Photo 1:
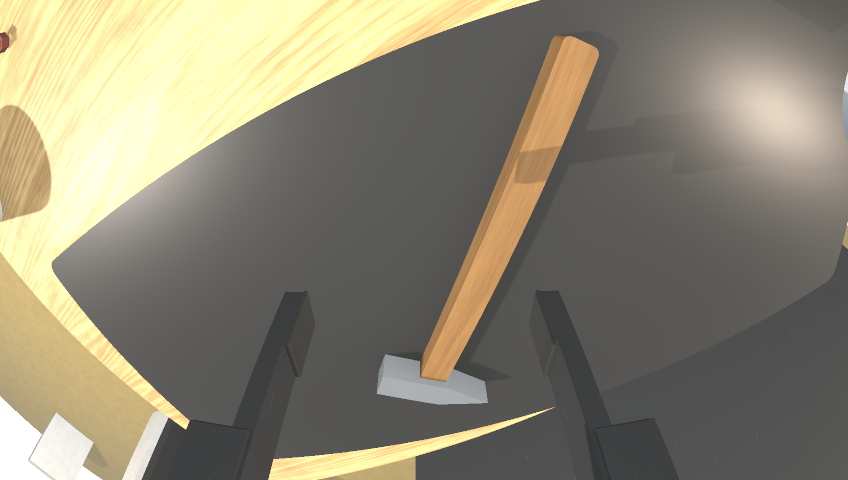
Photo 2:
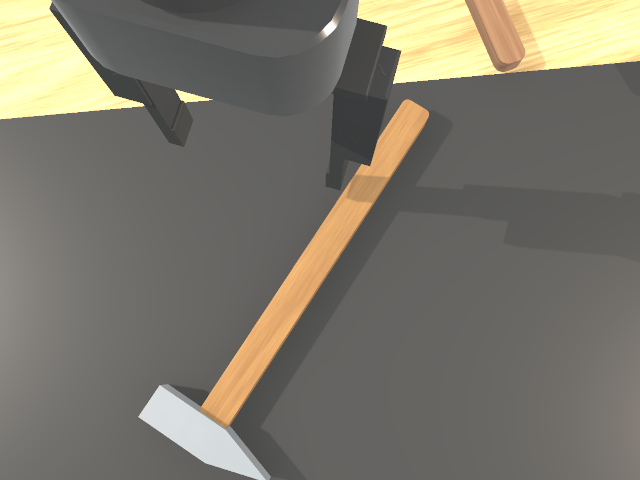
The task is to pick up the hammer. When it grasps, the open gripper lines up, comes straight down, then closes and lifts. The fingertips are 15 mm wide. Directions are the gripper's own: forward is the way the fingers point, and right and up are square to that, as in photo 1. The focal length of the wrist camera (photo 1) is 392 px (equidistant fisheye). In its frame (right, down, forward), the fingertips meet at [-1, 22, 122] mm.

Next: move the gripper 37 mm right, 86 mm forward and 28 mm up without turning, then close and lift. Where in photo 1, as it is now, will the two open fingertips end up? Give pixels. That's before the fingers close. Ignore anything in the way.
[425, 140] and [568, 144]

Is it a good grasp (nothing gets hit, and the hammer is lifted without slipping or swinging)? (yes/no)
no

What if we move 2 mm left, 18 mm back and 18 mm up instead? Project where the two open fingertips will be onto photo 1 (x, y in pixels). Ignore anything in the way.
[280, 301] and [550, 301]

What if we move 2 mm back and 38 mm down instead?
[329, 385] and [515, 384]

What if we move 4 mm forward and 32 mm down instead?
[329, 364] and [515, 363]

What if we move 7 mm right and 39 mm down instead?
[347, 383] and [530, 380]
